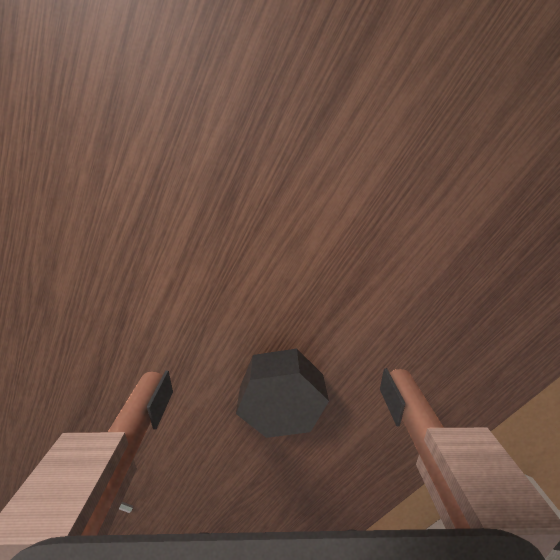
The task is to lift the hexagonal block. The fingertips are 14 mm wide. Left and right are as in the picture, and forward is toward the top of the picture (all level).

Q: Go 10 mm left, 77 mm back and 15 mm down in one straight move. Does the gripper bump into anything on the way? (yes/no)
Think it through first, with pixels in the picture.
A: Path of the gripper's tip: (276, 379) to (261, 451)
Height above the table: 40 mm to 25 mm
Nothing is in the way.
Answer: no
